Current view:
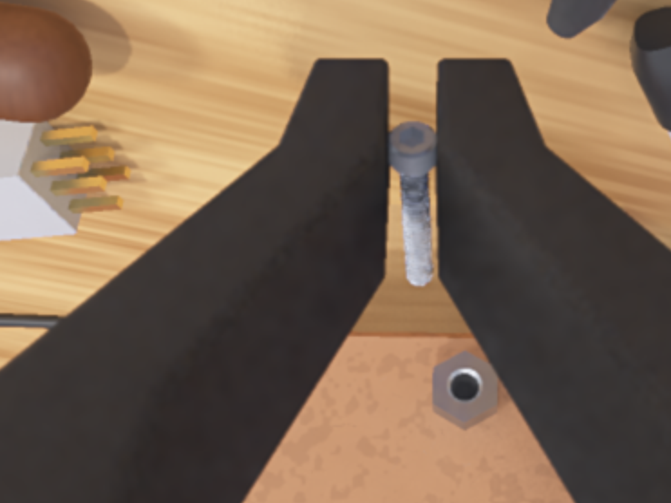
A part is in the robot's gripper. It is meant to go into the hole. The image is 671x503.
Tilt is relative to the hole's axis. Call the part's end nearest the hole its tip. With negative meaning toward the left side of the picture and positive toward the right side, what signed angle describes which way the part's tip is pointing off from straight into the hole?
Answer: -2°
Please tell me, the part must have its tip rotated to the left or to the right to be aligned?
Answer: To the right.
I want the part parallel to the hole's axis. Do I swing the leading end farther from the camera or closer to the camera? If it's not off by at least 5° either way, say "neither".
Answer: Farther
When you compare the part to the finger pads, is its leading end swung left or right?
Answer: Right
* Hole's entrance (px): (464, 385)
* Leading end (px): (419, 274)
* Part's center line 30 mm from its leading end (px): (412, 142)
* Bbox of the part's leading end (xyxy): [406, 263, 432, 285]
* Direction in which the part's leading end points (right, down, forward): [0.04, 0.67, 0.74]
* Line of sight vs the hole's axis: 20°
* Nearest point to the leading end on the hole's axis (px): (457, 270)
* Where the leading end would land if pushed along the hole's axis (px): (434, 388)
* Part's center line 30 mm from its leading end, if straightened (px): (405, 164)
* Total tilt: 7°
